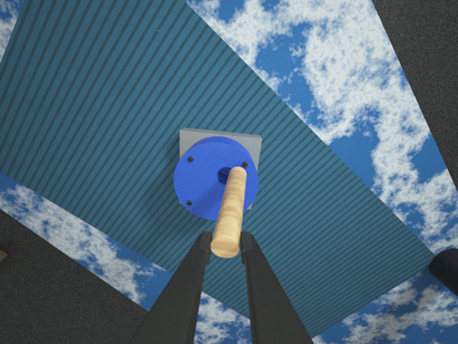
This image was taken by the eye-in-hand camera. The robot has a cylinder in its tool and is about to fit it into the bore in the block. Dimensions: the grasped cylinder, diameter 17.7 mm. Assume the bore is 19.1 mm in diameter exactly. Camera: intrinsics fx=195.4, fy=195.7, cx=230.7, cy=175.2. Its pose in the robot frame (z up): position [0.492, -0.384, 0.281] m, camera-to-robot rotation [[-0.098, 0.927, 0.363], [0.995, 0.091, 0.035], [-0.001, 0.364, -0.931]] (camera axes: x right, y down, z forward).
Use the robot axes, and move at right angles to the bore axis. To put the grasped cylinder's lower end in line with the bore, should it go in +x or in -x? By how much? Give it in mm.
+x, 5.9 mm
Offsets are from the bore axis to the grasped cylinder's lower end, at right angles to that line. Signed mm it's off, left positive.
-12.0 mm
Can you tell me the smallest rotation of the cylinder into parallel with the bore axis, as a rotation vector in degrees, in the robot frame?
[-6, -8, 0]
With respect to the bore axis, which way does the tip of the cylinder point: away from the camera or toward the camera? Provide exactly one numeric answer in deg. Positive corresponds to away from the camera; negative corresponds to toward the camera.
-7
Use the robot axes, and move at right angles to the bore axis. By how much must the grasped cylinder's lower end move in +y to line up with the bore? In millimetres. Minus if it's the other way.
-11.4
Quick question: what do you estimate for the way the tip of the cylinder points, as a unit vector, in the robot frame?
[-0.14, 0.10, -0.99]
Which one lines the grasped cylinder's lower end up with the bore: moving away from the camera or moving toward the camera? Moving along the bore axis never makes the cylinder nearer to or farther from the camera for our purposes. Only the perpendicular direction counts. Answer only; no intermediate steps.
away
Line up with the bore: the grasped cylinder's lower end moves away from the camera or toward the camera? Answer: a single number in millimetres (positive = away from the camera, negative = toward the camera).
4.7
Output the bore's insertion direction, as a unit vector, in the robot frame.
[0.00, 0.00, -1.00]
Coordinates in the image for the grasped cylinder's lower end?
(237, 174)
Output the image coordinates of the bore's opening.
(226, 176)
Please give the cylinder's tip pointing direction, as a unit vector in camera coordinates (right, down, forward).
[0.11, -0.48, 0.87]
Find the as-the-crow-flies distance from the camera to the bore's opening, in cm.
20.7 cm
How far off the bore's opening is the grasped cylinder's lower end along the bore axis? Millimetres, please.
Unclear from this far: probably 0 to 16 mm. A closer look would help.
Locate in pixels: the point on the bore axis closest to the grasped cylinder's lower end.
(226, 178)
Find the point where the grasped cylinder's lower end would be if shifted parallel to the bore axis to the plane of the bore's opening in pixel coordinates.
(237, 172)
